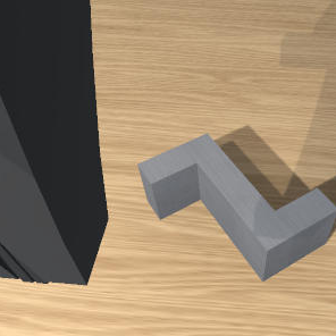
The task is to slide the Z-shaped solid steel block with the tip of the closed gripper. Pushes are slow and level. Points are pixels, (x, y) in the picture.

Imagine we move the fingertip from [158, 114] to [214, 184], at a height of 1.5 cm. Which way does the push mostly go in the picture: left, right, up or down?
down

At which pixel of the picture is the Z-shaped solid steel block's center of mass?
[234, 204]

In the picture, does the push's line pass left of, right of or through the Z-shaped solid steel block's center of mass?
Through it

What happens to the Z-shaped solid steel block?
It slides along with almost no turn.
